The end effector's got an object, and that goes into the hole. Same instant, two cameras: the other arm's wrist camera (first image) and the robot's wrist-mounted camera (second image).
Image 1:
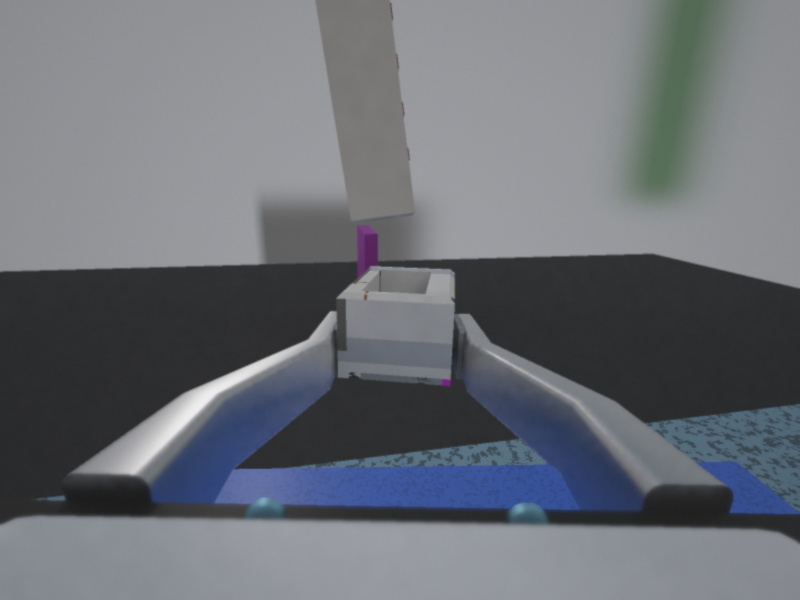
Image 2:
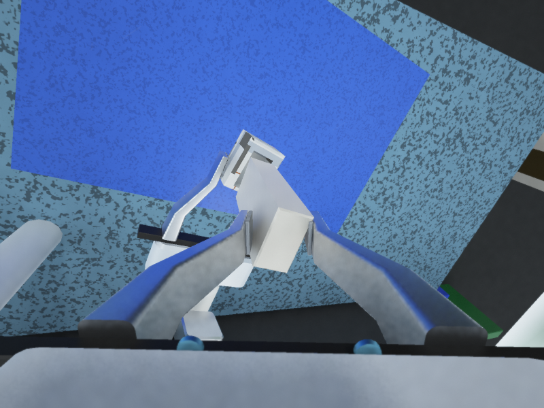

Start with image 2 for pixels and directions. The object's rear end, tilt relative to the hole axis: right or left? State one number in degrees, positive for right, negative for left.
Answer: -8

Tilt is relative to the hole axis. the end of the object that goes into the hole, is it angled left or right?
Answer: right

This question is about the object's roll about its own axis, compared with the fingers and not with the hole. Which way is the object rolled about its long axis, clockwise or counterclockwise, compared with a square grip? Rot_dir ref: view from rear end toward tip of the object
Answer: clockwise

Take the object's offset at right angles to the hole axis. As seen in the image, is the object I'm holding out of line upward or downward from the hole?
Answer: upward

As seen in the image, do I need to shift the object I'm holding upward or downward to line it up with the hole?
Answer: downward

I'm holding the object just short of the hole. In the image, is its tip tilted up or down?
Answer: Down

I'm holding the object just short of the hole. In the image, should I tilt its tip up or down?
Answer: Up

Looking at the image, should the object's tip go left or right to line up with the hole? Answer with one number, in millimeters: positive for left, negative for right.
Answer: -5

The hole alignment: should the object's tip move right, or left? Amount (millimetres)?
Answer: right, 5 mm

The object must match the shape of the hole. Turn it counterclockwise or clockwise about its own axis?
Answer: clockwise

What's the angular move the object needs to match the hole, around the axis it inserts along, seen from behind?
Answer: 10 degrees clockwise
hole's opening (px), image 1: (400, 280)
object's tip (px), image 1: (383, 216)
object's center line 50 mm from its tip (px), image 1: (358, 42)
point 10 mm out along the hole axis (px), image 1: (400, 250)
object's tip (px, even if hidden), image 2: (254, 180)
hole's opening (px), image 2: (253, 173)
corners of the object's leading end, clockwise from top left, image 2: (251, 158), (272, 165), (257, 201), (237, 195)
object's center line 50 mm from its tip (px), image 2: (267, 209)
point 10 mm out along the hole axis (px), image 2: (256, 177)
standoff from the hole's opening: 21 mm
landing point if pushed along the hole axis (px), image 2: (246, 170)
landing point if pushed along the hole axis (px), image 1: (382, 280)

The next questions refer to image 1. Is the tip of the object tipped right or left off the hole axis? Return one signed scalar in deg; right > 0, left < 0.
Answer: 9

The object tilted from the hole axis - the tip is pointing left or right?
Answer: right
